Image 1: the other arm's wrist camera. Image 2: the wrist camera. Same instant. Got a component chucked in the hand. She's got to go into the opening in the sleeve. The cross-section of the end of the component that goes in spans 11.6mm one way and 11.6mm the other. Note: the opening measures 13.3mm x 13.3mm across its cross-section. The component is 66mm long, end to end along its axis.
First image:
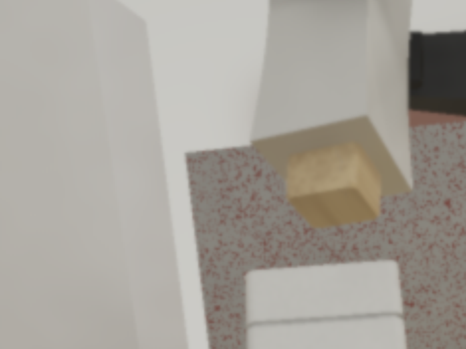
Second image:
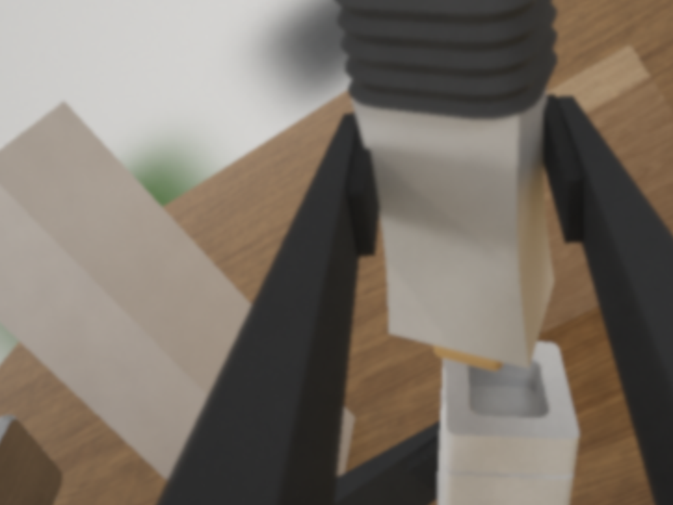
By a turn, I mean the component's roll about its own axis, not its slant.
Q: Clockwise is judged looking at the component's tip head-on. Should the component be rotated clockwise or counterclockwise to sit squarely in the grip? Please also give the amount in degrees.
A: 21° clockwise
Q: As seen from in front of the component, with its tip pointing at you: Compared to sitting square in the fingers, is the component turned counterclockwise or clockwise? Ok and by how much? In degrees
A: 21° counterclockwise
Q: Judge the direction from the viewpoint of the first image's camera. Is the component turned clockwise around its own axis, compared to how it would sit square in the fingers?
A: No
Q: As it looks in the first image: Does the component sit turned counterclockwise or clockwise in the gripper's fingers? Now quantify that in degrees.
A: 21° counterclockwise
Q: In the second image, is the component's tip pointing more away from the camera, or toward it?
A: Away
